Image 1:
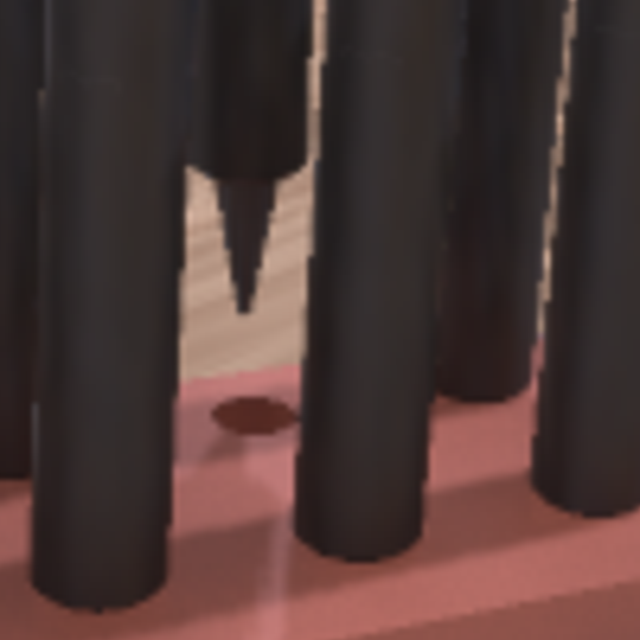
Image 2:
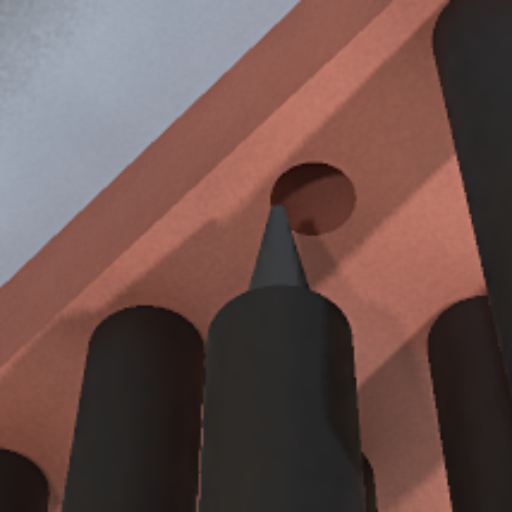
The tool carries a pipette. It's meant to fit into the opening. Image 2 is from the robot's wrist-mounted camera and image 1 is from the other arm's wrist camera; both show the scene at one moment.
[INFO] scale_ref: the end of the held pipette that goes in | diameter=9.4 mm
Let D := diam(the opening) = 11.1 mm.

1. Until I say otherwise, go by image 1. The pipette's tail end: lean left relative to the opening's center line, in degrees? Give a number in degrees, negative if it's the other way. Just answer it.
1.9
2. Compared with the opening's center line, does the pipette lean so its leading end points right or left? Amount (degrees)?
1.9 deg right
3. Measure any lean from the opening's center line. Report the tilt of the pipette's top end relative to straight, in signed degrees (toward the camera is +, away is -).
+4.4°
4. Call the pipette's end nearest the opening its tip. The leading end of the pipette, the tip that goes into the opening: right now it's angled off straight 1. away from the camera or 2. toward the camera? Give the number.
1
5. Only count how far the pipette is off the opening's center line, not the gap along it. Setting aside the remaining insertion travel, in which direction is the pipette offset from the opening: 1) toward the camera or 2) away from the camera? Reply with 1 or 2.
2
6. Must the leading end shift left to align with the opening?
no
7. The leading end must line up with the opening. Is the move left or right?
right
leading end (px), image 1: x=244, y=311
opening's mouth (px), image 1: x=254, y=415
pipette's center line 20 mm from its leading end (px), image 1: x=246, y=175
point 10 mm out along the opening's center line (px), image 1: x=258, y=346
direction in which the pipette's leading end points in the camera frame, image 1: [-0.06, 0.93, 0.37]
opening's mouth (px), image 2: x=313, y=199
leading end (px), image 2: x=277, y=211
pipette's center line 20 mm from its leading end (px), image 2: x=279, y=324
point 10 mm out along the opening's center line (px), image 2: x=315, y=243
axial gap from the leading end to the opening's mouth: 0.0115 m
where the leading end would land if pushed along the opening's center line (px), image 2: x=276, y=161
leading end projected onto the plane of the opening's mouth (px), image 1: x=239, y=390
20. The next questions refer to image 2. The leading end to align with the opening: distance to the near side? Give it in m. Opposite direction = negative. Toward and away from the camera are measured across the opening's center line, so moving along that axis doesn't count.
-0.0058
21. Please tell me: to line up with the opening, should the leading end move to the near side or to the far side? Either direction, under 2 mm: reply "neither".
far side
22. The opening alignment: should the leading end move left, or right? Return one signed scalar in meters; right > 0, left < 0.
0.0045
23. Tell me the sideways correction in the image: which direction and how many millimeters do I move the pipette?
Right, 4.5 mm
